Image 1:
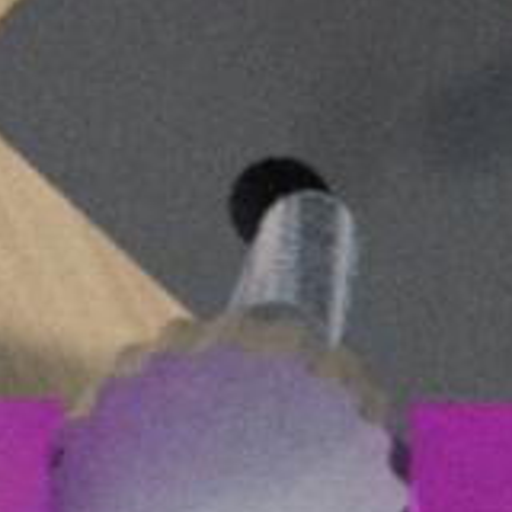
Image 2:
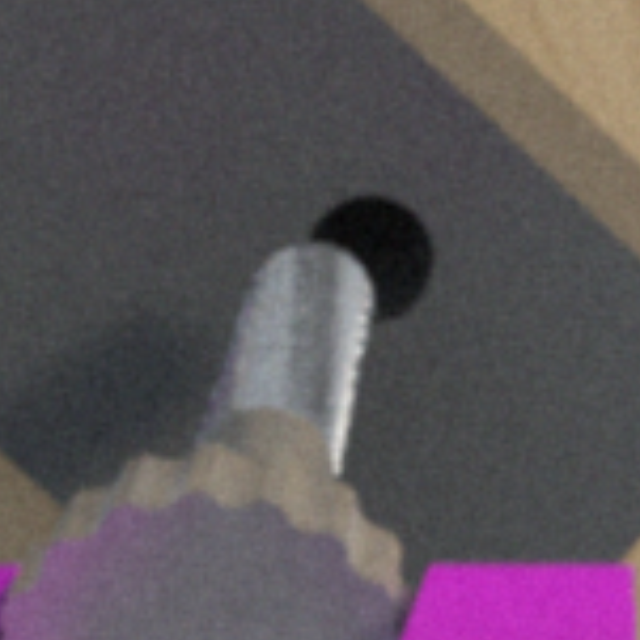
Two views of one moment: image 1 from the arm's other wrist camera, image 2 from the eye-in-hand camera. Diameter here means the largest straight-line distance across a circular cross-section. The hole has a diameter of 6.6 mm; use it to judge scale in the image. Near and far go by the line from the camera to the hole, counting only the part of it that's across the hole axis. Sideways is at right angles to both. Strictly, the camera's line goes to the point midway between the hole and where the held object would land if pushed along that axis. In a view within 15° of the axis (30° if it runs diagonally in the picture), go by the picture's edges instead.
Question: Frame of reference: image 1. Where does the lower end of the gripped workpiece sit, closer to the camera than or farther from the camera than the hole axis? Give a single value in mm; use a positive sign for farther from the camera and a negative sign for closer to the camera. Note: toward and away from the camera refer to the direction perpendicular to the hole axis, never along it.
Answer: -1.3
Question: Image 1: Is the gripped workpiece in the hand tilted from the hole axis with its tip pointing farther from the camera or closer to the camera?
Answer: Farther
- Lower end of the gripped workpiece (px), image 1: (310, 239)
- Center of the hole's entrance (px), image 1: (281, 207)
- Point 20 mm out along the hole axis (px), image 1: (231, 324)
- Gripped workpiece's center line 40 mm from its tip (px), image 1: (236, 483)
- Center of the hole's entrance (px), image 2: (369, 259)
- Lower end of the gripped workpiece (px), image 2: (311, 300)
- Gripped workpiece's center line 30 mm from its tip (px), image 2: (245, 541)
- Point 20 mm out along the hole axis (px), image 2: (361, 353)
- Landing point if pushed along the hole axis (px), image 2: (317, 269)
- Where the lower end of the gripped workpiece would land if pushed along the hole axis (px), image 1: (323, 202)
